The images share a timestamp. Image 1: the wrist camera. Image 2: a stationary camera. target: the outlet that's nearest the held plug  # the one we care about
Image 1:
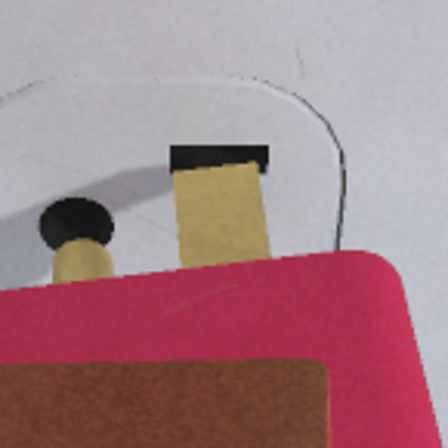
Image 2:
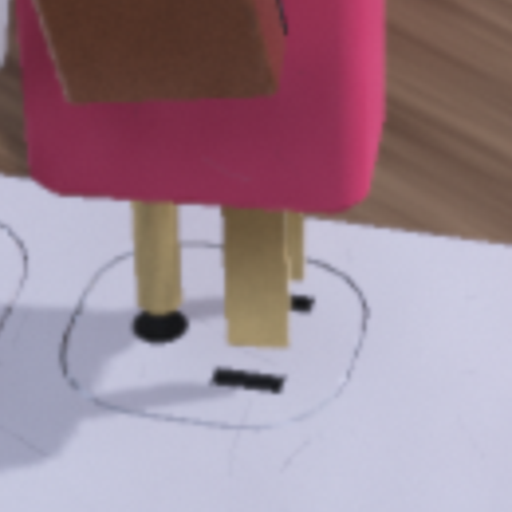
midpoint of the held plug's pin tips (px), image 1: (158, 253)
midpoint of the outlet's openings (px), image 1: (151, 226)
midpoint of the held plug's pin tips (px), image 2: (216, 308)
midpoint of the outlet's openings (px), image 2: (215, 333)
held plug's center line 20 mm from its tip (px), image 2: (209, 136)
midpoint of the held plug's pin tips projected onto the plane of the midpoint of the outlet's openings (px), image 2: (218, 333)
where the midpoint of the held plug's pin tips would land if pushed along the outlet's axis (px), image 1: (156, 225)

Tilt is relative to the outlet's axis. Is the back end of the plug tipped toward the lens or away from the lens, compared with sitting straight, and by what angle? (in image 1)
Toward the lens, 8°

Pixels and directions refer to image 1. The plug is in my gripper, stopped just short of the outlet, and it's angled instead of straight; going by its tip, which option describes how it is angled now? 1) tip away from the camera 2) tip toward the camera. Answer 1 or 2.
1

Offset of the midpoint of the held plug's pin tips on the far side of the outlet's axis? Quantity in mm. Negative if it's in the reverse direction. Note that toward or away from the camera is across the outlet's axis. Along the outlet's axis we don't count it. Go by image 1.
-0.1

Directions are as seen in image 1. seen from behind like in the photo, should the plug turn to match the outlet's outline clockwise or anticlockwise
clockwise

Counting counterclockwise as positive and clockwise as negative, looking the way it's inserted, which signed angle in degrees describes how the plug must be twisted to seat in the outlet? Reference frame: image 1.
-7°
